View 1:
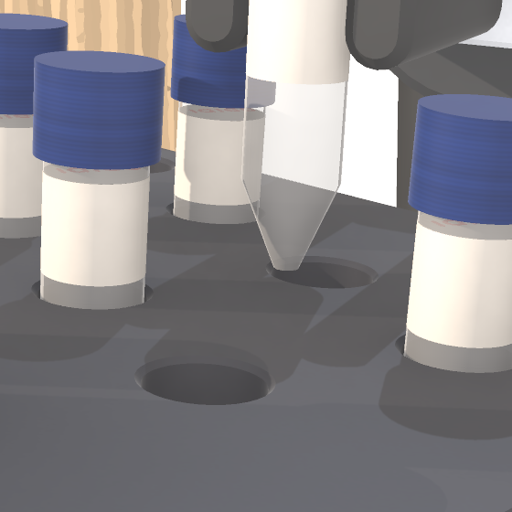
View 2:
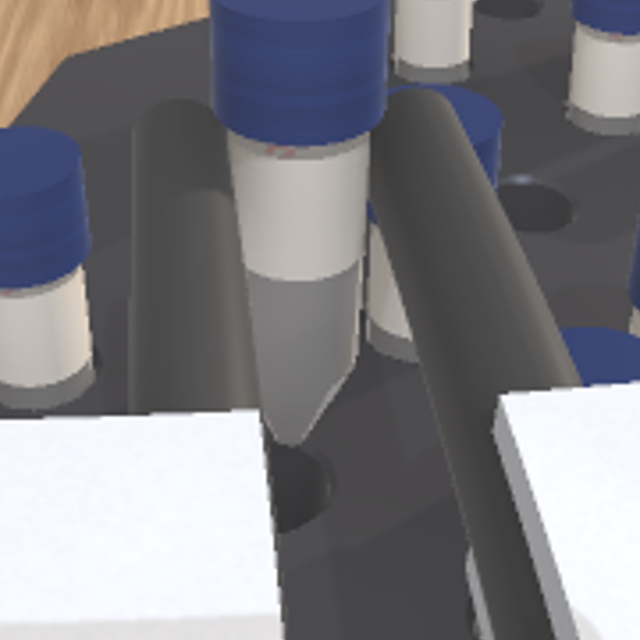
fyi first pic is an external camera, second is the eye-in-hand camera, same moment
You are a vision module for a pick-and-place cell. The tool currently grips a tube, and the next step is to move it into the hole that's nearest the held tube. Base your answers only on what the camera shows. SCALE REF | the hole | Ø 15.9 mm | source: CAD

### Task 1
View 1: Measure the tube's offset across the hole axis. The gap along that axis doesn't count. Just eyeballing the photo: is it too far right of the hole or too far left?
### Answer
It's too far left.
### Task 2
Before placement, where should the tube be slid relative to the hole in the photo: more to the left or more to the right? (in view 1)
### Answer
It should be slid more to the right.
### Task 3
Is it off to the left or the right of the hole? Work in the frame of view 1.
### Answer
left
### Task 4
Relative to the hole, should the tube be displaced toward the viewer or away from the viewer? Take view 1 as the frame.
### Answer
Away from the viewer
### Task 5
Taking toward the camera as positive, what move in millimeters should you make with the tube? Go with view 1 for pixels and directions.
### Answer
-4.7 mm
